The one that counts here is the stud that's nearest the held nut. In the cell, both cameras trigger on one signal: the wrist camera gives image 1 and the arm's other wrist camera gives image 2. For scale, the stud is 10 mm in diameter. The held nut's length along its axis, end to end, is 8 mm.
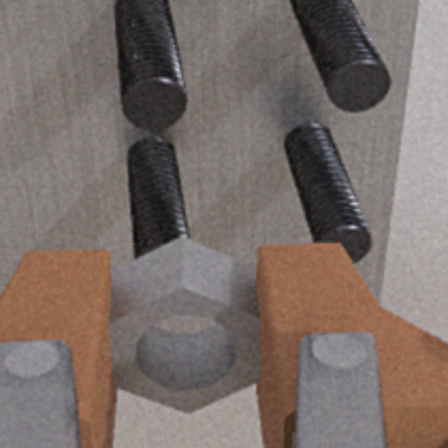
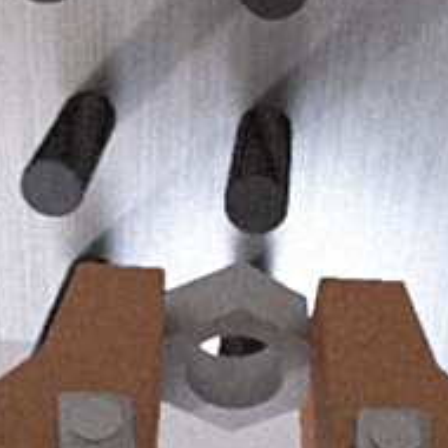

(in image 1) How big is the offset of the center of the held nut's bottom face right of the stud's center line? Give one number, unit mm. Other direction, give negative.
0.6
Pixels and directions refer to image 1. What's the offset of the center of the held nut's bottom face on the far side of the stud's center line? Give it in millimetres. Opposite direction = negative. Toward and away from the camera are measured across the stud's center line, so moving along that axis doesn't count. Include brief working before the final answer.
Image 1: leading end at (184, 297), stud at (154, 105)
Image 2: leading end at (235, 322), stud at (255, 207)
Let g be the gap along the axis, d the offset away from image 1's camera, and s the offset to the right in image 1
s ≈ 0.6 mm
In image 1 it looks 22.5 mm out along the axis: 0.6 g + 0.8 d = 22.5
In image 2 it looks 13.5 mm out along the axis: 0.47 g - 0.88 d + 0.09 s = 13.5
Solving: g = 33.8 mm, d = 2.8 mm
Answer: 2.8
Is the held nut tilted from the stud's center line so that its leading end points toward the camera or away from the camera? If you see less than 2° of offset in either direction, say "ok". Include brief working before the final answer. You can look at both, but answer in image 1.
Leading end at (184, 297)
10 mm back along its center line: (186, 364)
If it were straight, that would be at (194, 370)
The difference has a component of 6.4 px toward the camera
At about 6.04 px/mm, that's 6.4 / 6.04 = 1.1 mm
Its back end leans asin(1.1 / 10) = 6° that way, so its leading end points away from the camera
Answer: away
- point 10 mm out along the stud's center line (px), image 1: (160, 149)
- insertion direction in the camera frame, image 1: [-0.11, -0.53, 0.84]
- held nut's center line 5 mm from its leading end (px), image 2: (235, 351)
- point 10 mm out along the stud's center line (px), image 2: (251, 241)
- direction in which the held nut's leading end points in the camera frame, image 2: [0.01, -0.57, 0.82]
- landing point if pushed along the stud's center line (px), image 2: (252, 189)
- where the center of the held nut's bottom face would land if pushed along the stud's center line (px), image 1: (160, 121)
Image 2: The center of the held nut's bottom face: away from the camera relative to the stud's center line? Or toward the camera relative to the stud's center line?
toward
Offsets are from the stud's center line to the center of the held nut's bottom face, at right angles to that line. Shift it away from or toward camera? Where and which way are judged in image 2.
Away
